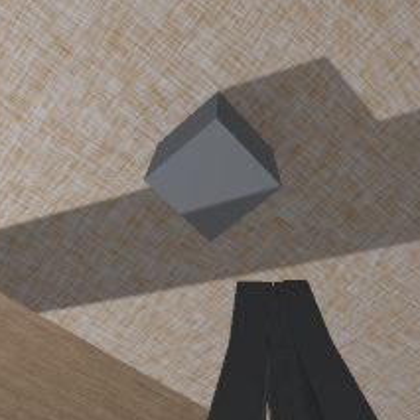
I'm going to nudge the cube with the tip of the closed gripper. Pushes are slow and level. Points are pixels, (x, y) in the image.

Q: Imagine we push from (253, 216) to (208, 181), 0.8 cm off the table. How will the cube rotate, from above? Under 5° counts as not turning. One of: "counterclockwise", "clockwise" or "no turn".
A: clockwise
